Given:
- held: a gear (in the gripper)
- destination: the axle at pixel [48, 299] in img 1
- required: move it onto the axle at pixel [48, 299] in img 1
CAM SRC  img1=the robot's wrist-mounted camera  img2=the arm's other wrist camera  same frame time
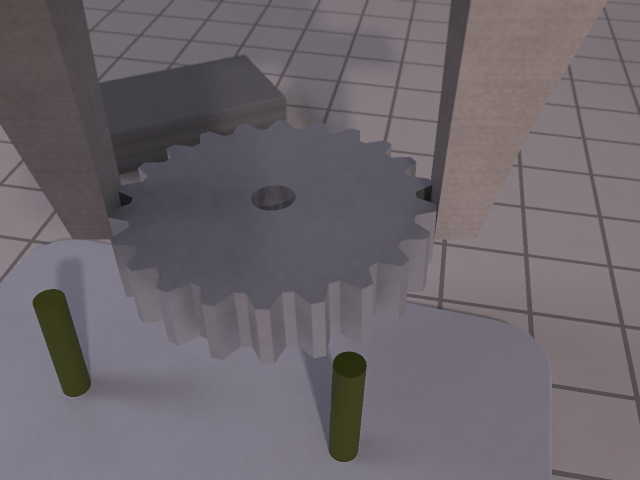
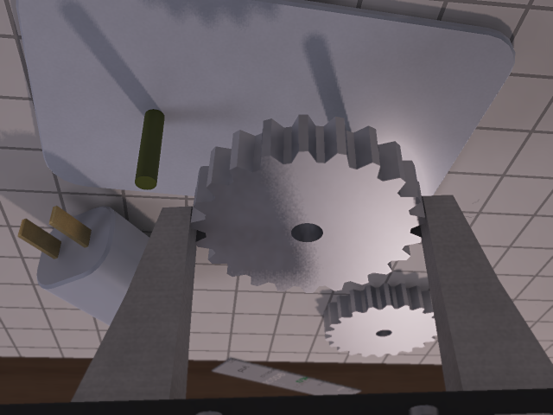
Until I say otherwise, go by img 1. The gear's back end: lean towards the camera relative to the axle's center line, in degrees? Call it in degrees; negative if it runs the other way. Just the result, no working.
-3
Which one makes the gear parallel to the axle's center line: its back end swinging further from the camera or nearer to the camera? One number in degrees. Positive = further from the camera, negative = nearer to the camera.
-3
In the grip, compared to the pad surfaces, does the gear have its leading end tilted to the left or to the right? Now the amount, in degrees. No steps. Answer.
1 degree right
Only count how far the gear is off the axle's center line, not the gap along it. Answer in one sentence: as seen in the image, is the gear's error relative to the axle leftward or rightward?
Its error is rightward.
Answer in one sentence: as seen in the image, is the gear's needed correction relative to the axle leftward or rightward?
Its needed correction is leftward.
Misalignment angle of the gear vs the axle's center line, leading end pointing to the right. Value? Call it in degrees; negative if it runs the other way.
2
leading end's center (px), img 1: (277, 248)
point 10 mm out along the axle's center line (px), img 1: (34, 256)
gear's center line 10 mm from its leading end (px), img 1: (273, 198)
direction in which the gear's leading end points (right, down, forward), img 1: [0.03, 0.79, 0.61]
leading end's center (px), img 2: (306, 197)
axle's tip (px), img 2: (145, 183)
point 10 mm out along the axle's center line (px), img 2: (141, 216)
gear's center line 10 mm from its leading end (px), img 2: (307, 232)
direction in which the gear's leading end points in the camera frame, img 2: [0.02, -0.77, 0.63]
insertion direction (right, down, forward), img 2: [-0.03, -0.80, 0.60]
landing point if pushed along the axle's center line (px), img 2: (304, 164)
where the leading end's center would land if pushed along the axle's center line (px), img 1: (278, 291)
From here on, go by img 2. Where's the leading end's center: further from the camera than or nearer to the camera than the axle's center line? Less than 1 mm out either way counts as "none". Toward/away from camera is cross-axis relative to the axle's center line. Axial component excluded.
nearer
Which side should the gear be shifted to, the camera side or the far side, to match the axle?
The far side, 9.1 mm.
